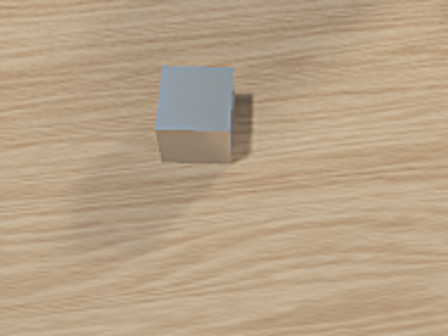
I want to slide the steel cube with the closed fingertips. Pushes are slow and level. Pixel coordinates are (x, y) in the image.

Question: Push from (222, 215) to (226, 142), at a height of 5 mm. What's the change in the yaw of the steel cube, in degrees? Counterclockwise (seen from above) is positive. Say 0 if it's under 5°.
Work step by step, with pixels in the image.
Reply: In the image, it goes mostly up.
The center of mass is at (197, 115). Projected to the push's height, it's at (198, 125).
The push's line passes right of the center of mass.
Pushing up, right of the center of mass, turns it counterclockwise.
Answer: 17
